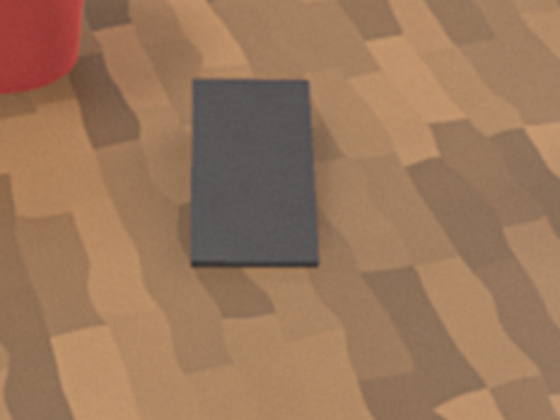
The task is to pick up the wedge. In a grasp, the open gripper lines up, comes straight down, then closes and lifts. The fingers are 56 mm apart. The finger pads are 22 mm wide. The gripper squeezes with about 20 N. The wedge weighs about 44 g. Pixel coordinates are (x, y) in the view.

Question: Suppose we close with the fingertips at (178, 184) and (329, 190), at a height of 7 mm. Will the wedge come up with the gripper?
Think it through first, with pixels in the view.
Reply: Way in: clear.
The fingers overlap it by 7 mm from their tips.
Width at the pads: 46 mm
Once gripped, the pads press on it head-on.
Weight: about 44 g
Center of mass: (251, 157), 16 mm horizontally from the middle of where it's gripped
The pads can hold that.
Answer: Yes
